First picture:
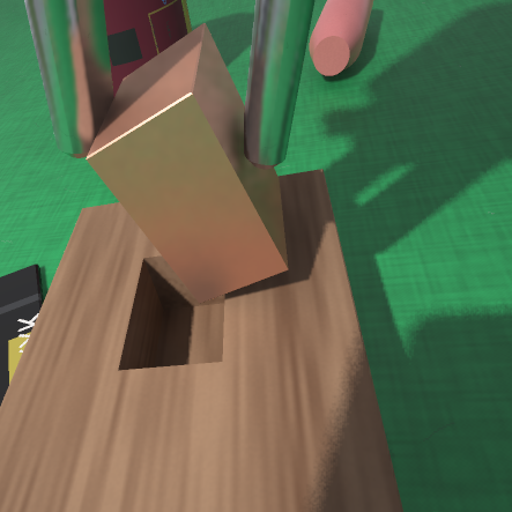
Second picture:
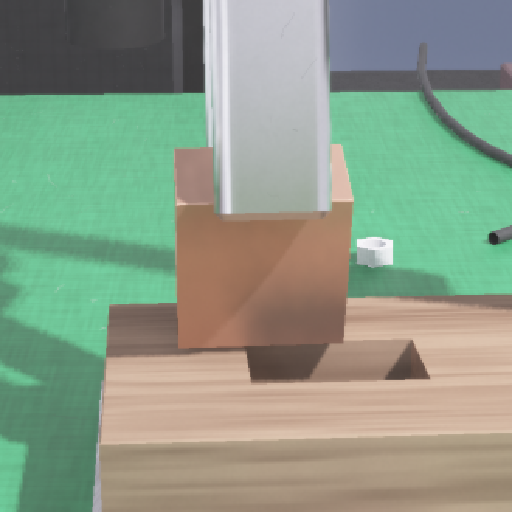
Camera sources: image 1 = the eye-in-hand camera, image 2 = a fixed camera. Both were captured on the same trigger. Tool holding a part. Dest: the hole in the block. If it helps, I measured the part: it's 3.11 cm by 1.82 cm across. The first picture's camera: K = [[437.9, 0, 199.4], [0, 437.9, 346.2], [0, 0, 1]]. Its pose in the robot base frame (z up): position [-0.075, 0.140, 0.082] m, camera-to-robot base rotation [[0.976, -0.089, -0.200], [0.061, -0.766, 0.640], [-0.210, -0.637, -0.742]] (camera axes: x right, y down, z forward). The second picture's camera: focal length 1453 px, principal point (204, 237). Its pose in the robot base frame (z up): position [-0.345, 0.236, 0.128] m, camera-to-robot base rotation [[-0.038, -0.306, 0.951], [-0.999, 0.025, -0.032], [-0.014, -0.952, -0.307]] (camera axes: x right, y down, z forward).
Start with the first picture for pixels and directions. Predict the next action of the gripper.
Swing the part's back end 18° right and 4° towards the camera, pivoting on its leading end. Move the part 16.1 mm left and 10.2 mm towards the camera. Then slide it straight in.
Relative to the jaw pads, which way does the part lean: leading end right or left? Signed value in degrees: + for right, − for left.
32
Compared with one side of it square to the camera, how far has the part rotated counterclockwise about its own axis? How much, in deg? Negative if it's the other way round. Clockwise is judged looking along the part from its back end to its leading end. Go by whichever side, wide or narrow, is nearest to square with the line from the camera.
-18
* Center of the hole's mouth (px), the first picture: (177, 302)
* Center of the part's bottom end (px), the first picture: (242, 237)
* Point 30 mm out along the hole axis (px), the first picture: (128, 161)
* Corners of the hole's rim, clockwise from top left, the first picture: (143, 258), (226, 246), (222, 361), (118, 370)
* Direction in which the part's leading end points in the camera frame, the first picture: [0.51, 0.58, 0.64]
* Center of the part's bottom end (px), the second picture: (257, 316)
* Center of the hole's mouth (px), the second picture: (334, 360)
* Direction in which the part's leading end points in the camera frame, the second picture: [0.00, 0.81, 0.59]
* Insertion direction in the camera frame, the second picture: [0.01, 0.95, 0.31]
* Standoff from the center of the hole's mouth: 3.9 mm
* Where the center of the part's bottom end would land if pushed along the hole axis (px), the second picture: (257, 335)
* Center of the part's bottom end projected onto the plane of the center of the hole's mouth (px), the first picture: (244, 252)
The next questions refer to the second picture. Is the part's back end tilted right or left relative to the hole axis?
Right
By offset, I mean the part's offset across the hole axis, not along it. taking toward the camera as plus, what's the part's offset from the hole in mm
-12.3 mm
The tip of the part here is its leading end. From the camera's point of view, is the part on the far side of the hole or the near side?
The far side
